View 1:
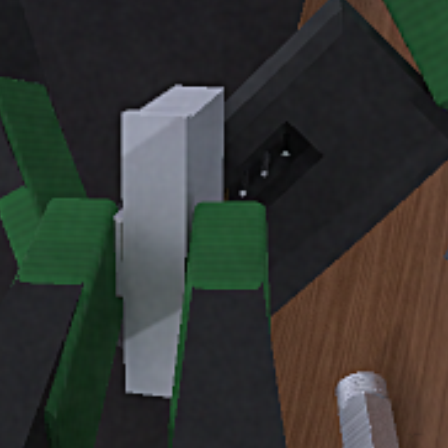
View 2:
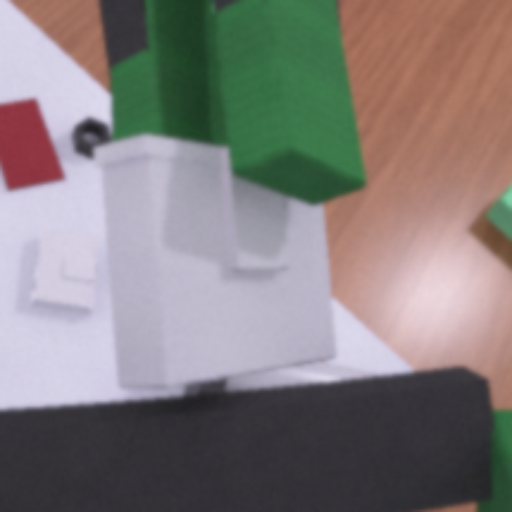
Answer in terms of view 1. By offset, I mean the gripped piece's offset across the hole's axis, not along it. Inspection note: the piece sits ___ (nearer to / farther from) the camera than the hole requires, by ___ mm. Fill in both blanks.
Nearer to, 2.1 mm
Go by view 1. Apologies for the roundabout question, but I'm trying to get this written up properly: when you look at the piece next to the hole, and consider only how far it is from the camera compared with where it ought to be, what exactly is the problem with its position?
It's too close to the camera
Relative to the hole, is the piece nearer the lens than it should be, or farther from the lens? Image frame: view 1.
Nearer
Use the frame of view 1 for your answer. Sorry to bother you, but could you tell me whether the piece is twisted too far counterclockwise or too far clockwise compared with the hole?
Counterclockwise
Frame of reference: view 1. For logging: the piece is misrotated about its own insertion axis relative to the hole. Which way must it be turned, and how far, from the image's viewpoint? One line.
clockwise 43.9 degrees
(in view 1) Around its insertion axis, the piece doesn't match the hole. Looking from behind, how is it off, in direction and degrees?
Counter-clockwise by 43.9°
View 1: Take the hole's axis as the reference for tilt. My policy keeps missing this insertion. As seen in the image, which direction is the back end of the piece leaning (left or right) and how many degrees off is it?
Left, 6.9 degrees
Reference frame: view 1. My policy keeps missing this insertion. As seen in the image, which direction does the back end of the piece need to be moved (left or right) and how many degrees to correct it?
Right, 6.9 degrees
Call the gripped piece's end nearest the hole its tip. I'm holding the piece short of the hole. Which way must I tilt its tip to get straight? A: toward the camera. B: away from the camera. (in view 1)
A
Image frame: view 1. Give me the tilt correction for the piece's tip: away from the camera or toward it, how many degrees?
Toward the camera, 4.6°
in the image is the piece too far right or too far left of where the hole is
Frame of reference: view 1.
too far left
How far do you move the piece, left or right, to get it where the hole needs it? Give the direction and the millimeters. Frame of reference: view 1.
3.5 mm right
